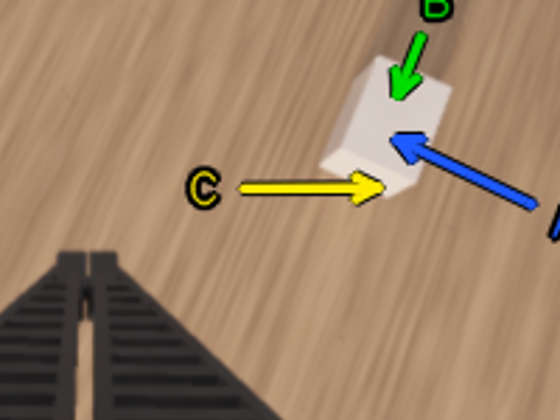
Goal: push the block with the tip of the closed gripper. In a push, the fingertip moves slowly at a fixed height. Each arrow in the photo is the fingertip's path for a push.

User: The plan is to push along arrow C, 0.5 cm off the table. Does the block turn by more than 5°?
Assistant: Yes
